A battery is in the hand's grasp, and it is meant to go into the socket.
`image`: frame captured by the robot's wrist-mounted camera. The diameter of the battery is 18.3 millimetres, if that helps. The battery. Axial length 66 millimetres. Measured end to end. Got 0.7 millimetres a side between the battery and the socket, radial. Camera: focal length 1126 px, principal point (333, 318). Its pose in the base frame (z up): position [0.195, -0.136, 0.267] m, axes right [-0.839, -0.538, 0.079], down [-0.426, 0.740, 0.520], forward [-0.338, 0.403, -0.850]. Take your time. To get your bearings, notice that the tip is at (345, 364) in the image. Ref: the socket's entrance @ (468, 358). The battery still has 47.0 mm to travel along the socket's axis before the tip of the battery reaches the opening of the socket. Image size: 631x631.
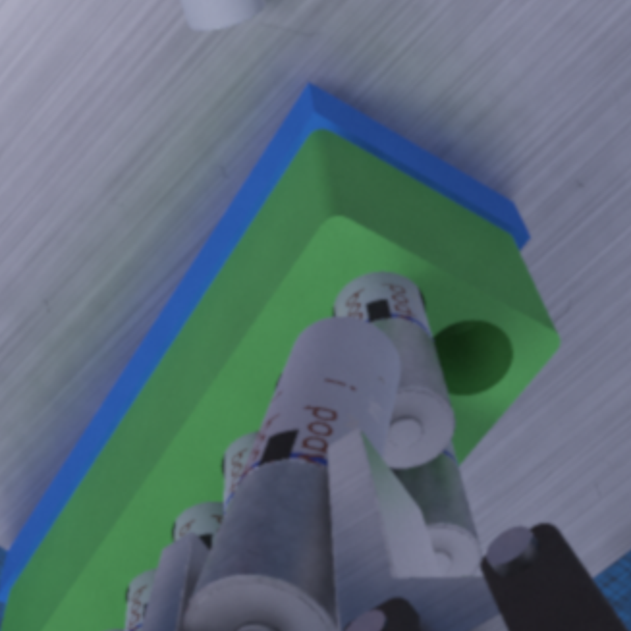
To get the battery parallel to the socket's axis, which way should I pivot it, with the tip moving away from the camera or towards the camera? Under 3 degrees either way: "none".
Towards
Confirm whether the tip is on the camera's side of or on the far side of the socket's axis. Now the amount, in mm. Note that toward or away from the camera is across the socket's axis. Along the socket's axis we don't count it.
38 mm to the camera's side
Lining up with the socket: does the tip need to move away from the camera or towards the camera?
Away
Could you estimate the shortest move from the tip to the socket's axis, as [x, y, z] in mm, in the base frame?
[-42.9, 9.7, 0.0]
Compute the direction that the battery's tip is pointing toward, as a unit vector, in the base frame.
[-0.24, -0.06, -0.97]
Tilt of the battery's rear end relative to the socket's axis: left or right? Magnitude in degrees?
12 degrees left
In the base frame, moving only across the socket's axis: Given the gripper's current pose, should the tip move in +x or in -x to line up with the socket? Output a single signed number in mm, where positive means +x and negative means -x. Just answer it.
-43
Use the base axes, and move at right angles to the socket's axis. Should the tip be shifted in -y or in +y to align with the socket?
+y
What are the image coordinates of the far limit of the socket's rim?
(476, 394)
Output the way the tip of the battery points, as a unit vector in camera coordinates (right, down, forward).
[0.16, -0.45, 0.88]
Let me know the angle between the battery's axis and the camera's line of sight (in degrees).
30
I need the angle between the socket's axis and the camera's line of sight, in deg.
35
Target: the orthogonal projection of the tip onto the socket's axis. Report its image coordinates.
(514, 501)
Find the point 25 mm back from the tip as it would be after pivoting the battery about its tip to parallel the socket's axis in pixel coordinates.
(360, 460)
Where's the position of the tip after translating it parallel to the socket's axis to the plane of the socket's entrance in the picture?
(325, 234)
